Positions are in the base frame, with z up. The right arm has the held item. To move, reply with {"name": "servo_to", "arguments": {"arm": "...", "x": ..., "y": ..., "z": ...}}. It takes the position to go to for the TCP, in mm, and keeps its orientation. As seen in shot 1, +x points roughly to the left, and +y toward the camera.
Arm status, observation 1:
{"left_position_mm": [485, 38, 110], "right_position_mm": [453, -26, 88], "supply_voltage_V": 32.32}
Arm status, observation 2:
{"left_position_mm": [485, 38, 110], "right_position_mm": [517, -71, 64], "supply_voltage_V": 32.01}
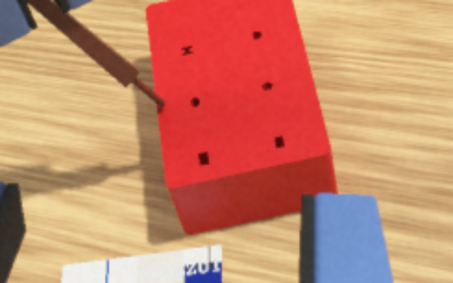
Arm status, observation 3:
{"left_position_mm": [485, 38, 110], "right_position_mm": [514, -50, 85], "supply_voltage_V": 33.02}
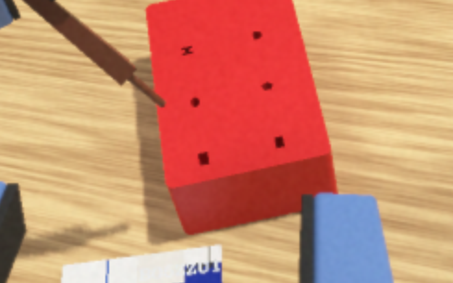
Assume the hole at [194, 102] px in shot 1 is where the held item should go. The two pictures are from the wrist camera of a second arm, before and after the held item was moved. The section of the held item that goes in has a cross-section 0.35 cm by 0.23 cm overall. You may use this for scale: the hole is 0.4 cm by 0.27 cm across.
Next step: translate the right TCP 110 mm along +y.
{"name": "servo_to", "arguments": {"arm": "right", "x": 514, "y": 60, "z": 85}}
